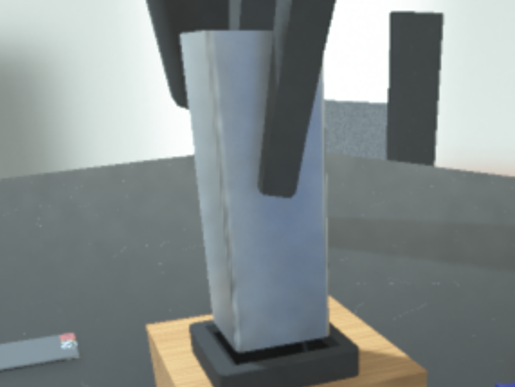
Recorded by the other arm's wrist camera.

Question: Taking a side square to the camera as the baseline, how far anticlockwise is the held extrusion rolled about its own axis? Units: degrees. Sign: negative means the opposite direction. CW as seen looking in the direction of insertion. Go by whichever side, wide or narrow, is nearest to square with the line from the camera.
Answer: 17
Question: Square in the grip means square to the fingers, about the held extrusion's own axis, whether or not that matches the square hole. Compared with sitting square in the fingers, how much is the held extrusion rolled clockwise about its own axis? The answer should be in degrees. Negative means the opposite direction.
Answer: 0
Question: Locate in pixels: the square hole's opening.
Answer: (270, 335)
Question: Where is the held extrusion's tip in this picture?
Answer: (269, 326)
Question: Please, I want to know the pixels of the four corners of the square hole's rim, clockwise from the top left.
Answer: (212, 326), (298, 312), (332, 344), (237, 362)
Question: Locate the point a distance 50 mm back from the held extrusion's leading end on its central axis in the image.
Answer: (258, 159)
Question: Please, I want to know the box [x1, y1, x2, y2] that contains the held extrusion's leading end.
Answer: [211, 305, 331, 352]
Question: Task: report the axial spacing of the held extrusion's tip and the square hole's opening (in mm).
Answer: 3 mm
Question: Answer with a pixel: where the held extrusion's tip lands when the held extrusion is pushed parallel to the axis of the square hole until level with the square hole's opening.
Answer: (270, 335)
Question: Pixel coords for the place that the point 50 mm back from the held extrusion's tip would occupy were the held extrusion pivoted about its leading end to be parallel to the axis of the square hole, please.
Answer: (258, 159)
